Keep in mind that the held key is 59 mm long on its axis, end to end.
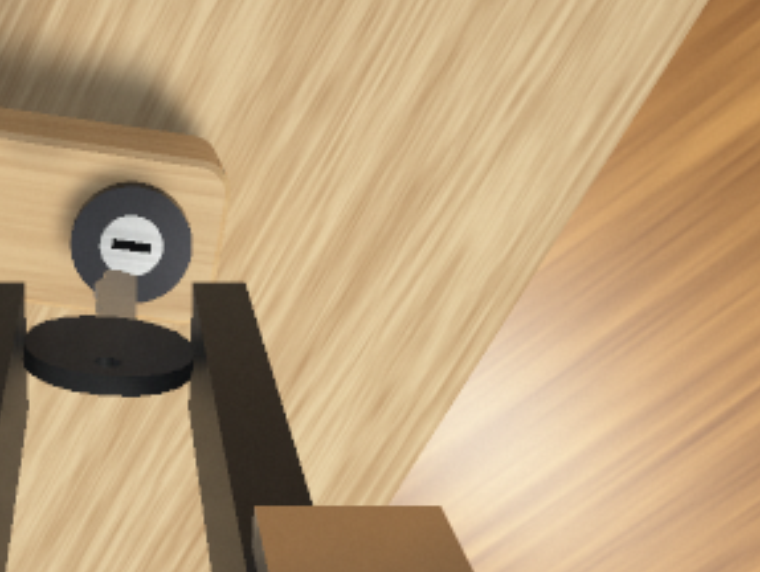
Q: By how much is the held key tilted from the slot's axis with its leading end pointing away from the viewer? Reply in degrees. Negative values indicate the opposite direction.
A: 3
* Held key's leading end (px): (114,274)
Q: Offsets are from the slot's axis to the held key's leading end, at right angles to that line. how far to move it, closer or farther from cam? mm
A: farther, 2.6 mm
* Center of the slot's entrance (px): (131,246)
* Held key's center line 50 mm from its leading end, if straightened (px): (109,381)
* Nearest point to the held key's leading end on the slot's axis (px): (131,286)
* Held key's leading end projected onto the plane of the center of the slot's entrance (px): (115,235)
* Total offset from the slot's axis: 4.5 mm
